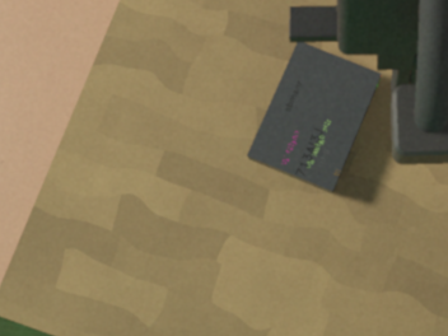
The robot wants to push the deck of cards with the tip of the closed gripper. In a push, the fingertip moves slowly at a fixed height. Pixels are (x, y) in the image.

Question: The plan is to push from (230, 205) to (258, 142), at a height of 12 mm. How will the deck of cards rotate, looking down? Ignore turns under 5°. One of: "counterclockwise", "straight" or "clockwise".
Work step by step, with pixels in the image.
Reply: In the image, it goes mostly up.
The center of mass is at (315, 116).
The push's line passes left of the center of mass.
Pushing up, left of the center of mass, turns it clockwise.
Answer: clockwise
